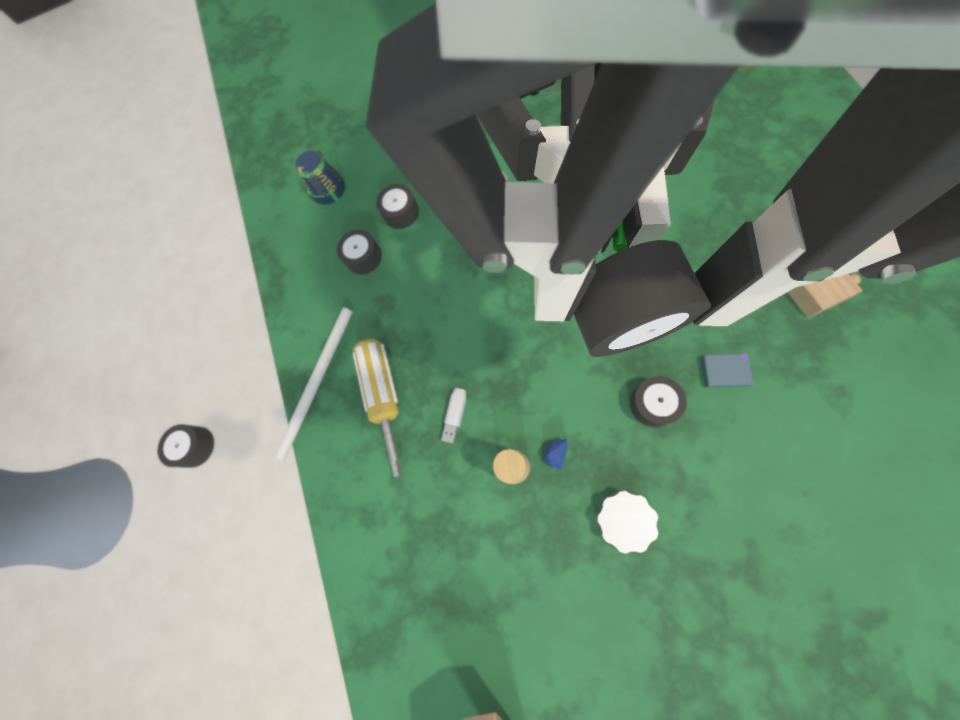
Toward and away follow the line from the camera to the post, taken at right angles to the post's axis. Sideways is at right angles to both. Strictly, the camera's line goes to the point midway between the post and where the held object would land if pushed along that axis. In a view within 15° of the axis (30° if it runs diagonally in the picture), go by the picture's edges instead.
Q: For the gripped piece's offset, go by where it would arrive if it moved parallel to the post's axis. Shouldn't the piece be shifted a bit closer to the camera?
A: No
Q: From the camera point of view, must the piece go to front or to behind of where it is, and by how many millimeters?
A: To behind, 2 mm
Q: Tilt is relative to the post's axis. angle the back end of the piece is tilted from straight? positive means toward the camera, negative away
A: -7.6°
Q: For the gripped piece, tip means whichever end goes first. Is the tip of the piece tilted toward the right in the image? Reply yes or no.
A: no
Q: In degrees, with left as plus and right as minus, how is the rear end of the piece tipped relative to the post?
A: -17.6°
